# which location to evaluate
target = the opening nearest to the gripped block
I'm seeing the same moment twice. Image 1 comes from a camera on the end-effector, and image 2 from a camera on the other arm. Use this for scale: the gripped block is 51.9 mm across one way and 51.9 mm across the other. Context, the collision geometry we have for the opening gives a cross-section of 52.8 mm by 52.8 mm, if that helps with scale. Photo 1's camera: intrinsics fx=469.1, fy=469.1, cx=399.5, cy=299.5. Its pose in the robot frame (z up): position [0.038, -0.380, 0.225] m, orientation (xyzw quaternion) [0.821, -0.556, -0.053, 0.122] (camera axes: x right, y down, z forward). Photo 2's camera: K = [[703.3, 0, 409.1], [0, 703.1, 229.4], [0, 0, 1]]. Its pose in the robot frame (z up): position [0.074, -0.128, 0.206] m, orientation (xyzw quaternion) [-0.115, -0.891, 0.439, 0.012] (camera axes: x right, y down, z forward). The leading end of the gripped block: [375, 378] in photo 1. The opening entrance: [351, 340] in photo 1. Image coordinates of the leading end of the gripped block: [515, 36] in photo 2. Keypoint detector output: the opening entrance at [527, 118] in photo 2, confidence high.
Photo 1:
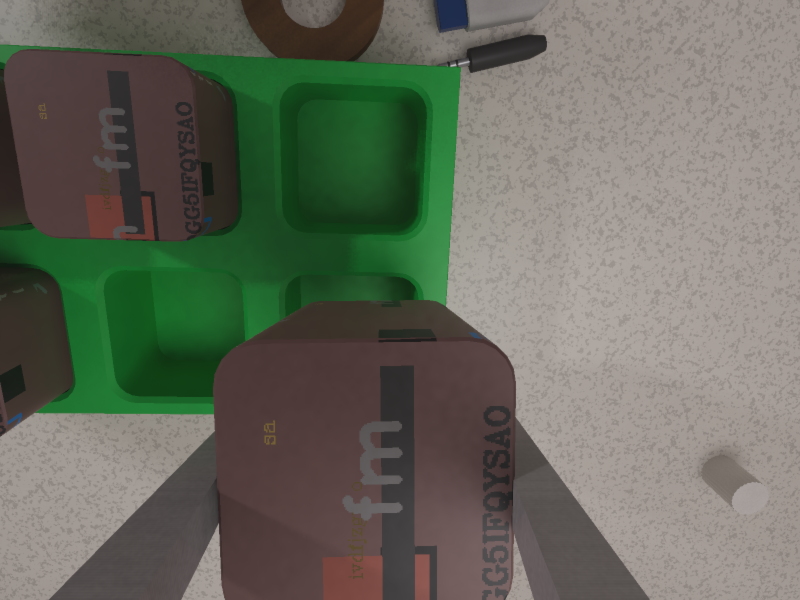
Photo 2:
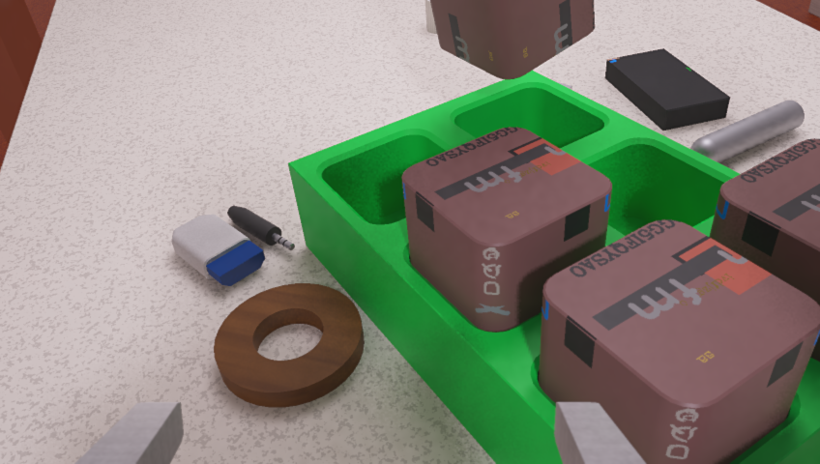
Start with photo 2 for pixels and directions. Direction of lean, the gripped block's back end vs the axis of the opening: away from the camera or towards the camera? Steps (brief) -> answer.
If it were straight, the gripped block would be seen about 67° from end-on
It's seen about 60° from end-on
Its back end leans 67 - 60 = 7° towards the camera, so its leading end points away from the camera
Answer: Towards
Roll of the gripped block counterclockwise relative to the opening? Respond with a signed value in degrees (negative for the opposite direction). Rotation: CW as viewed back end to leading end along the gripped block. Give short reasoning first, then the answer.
Across its leading end, its midline runs from [469, 63] to [558, 10]
Matched to the opening, that would run from [468, 62] to [559, 10]
So it's rolled about 2° counterclockwise
Answer: 2
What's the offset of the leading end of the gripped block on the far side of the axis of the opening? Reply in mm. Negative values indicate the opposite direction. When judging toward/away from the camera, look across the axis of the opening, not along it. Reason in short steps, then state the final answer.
Photo 2: leading end at [515, 36], opening at [527, 118]
Photo 1: leading end at [375, 378], opening at [351, 340]
Let g be the gap along the axis, d the offset away from photo 2's camera, and s the offset to the right in photo 2
s ≈ -6.2 mm
In photo 2 it looks 34.7 mm out along the axis: 0.87 g + 0.49 d + 0.01 s = 34.7
In photo 1 it looks 9.5 mm across the axis (right is positive): 0.84 d - 0.54 s = 9.5
Solving: g = 35.8 mm, d = 7.3 mm
Answer: 7.3
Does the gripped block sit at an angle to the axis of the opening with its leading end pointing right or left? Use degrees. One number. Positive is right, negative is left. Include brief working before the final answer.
Leading end at [515, 36]
10 mm back along its center line: [512, 15]
If it were straight, that would be at [515, 13]
The difference has a component of 2.9 px left
At about 2.4 px/mm, that's 2.9 / 2.4 = 1.2 mm
Its back end leans asin(1.2 / 10) = 7° that way, so its leading end points right
Answer: 7
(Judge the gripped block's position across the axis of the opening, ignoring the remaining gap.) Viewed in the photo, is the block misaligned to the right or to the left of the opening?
Left
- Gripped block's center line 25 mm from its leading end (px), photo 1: [373, 401]
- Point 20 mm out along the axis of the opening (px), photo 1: [348, 359]
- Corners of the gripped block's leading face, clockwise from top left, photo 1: [295, 303], [451, 301], [451, 451], [299, 454]
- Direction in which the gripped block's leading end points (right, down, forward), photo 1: [-0.03, -0.09, 1.00]
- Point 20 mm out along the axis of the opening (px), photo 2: [528, 77]
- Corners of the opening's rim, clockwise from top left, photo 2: [446, 115], [534, 80], [613, 121], [520, 162]
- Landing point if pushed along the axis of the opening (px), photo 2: [514, 110]
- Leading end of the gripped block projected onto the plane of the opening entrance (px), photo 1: [375, 341]
